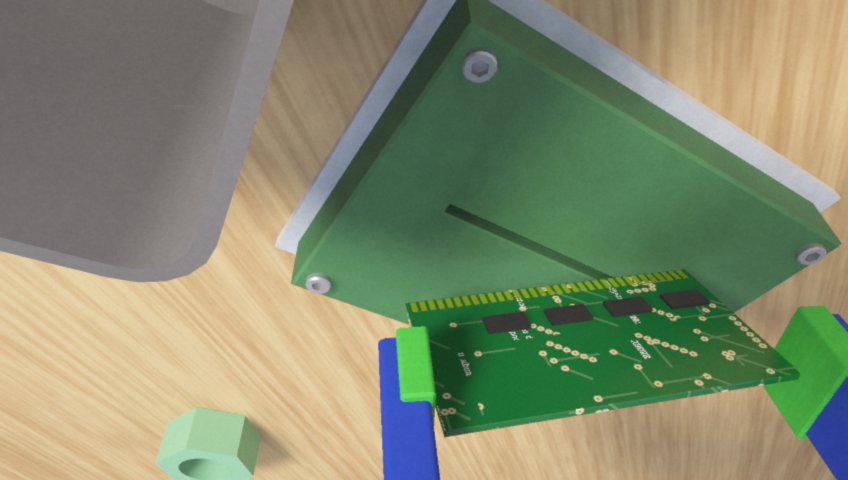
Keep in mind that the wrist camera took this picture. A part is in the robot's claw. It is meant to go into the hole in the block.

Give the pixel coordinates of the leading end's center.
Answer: [550, 287]
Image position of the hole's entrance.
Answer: [568, 263]
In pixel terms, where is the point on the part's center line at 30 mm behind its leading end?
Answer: [609, 372]
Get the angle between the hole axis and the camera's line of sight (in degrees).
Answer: 50 degrees
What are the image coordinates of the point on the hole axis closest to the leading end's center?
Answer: [574, 287]
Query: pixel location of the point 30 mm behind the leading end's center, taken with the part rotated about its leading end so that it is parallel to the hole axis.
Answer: [575, 402]
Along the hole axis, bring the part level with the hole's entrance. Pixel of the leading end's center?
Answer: [544, 263]
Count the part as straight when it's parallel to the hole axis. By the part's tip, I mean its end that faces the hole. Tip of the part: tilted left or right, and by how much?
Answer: Left by 15°
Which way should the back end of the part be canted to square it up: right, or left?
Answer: It should be canted left.
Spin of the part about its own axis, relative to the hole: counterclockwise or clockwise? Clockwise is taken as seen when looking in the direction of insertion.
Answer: counterclockwise
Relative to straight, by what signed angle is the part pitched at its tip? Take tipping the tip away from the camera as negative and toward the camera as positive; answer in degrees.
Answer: -13°
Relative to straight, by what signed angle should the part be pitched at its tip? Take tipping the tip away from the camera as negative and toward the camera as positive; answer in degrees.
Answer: +13°
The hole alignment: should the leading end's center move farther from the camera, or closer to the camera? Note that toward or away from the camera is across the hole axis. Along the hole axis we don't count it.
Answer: farther
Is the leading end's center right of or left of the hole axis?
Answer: left
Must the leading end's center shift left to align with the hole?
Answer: no
